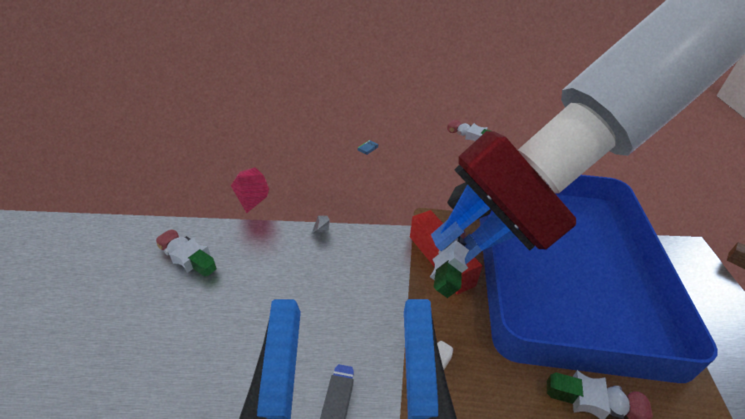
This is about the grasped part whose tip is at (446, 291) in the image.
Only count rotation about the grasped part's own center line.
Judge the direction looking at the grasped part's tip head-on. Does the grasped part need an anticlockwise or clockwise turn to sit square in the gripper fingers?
clockwise
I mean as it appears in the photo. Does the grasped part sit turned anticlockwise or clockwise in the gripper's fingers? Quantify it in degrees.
anticlockwise, 8°
